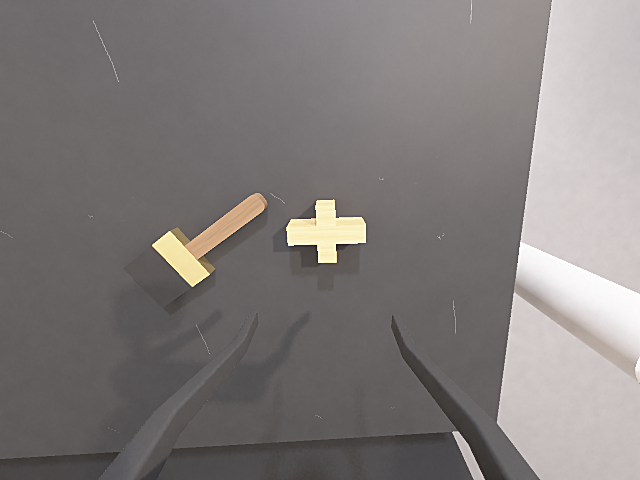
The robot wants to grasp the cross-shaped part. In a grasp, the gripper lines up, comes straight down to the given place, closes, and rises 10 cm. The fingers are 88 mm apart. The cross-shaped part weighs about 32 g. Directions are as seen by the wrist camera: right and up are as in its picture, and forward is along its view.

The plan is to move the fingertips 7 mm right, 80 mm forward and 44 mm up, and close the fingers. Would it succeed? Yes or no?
Yes
